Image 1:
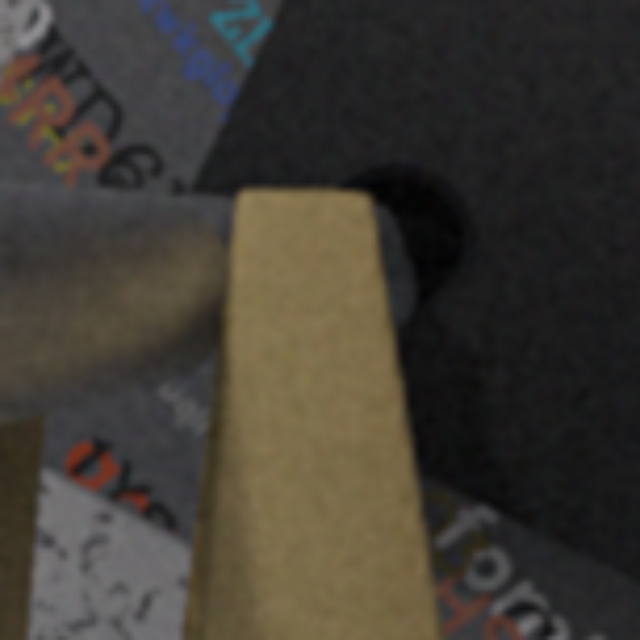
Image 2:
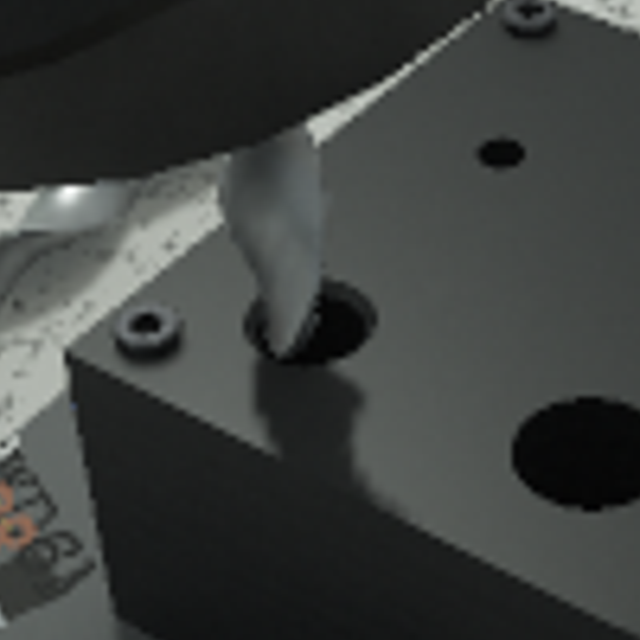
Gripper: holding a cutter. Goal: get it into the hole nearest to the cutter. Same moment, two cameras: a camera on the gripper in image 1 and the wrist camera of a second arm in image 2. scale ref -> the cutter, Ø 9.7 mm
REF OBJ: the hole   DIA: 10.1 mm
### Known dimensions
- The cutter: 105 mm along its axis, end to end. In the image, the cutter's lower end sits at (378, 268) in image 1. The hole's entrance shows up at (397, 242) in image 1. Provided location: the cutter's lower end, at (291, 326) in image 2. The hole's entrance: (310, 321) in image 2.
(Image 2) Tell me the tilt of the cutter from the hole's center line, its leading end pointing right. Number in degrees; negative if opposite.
1.9
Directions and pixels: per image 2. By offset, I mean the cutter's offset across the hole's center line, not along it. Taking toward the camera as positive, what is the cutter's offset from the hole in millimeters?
1 mm
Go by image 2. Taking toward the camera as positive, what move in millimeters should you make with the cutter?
-1 mm
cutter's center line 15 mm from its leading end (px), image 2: (271, 187)
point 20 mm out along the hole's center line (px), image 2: (294, 151)
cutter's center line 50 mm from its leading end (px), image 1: (191, 285)
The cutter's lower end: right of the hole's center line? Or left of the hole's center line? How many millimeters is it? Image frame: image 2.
left, 2 mm
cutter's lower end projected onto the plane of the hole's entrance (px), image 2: (292, 333)
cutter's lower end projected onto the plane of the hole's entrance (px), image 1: (380, 266)
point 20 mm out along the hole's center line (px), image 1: (361, 281)
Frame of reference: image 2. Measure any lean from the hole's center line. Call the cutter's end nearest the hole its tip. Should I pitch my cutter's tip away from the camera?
Yes.
